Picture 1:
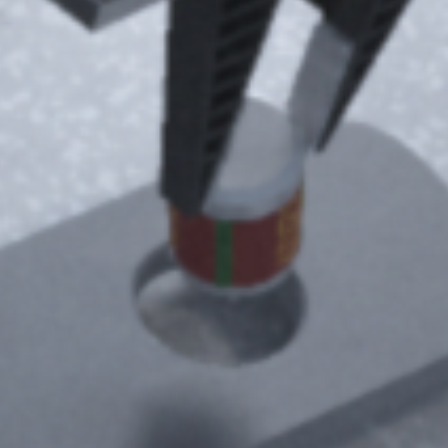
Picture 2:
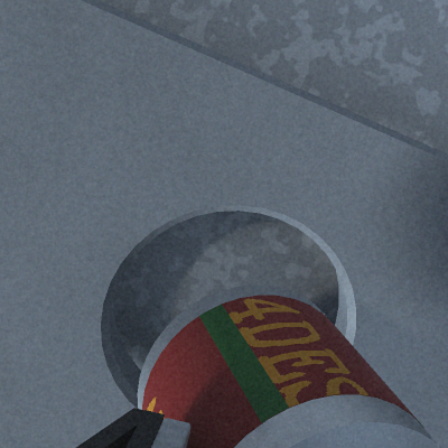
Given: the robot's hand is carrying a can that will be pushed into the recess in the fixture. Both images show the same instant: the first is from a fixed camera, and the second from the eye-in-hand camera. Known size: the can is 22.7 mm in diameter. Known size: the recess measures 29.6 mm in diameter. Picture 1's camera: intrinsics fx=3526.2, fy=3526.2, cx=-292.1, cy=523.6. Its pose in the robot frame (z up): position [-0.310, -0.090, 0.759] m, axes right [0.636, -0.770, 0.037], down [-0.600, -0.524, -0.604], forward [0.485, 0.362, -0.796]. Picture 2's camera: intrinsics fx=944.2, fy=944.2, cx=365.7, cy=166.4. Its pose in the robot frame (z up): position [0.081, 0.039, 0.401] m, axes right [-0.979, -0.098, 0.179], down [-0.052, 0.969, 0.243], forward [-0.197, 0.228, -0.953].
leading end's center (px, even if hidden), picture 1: [234, 247]
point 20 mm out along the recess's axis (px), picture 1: [237, 223]
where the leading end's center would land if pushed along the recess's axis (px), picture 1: [222, 301]
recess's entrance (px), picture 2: [231, 326]
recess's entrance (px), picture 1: [219, 299]
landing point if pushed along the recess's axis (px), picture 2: [232, 322]

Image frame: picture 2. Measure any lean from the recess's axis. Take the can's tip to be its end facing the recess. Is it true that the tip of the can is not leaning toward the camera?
No

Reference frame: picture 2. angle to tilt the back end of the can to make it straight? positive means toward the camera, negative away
+3°
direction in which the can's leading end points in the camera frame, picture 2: [-0.39, -0.27, 0.88]

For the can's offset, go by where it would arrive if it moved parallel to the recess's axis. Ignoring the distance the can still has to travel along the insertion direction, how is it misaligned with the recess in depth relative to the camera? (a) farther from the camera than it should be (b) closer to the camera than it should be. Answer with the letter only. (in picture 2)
b

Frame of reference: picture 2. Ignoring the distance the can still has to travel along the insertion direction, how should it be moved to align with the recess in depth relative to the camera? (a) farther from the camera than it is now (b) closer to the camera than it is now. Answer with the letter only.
a
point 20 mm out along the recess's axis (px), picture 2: [240, 404]
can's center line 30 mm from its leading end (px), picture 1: [236, 150]
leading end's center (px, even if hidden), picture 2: [238, 374]

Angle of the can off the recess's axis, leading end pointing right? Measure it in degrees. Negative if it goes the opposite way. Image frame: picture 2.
-13
